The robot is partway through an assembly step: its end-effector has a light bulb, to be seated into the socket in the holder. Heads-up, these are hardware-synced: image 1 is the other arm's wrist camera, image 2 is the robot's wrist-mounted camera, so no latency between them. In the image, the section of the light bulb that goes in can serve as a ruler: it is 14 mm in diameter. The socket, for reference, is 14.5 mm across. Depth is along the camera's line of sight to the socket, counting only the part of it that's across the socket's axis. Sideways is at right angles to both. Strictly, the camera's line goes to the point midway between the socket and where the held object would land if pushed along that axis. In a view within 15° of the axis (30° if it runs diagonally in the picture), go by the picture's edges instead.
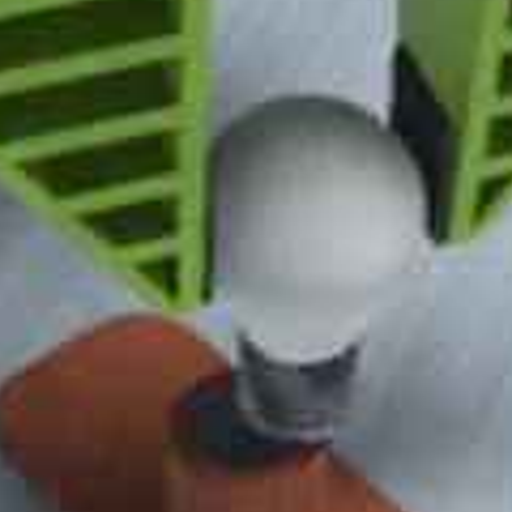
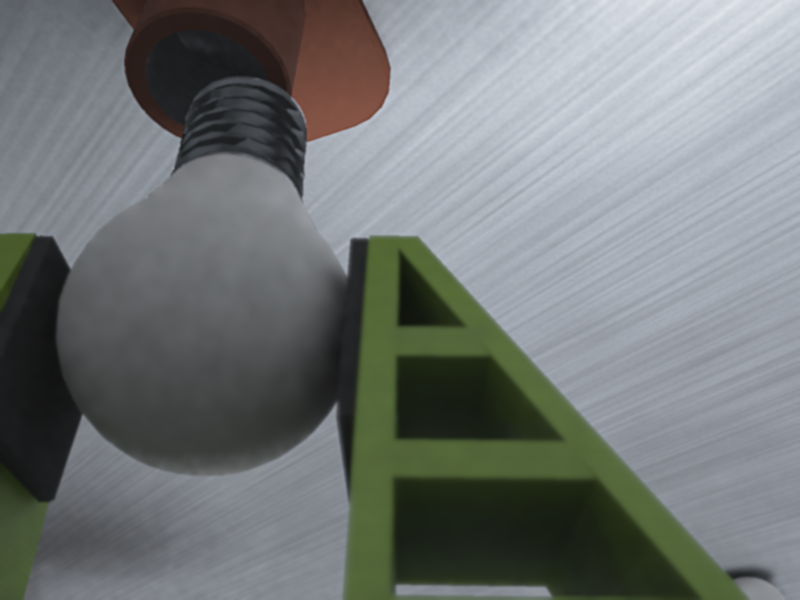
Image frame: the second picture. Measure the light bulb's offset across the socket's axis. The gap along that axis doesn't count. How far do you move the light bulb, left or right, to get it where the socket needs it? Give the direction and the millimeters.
5.5 mm left
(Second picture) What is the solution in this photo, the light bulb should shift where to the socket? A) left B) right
A
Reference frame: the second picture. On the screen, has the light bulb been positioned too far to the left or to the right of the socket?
It has been positioned too far to the right.
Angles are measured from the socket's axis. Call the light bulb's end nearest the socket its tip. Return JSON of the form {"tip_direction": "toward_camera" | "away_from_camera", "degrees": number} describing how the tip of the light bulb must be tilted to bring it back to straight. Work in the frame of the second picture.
{"tip_direction": "toward_camera", "degrees": 1.5}
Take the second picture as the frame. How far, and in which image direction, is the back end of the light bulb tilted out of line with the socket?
2.0° to the right
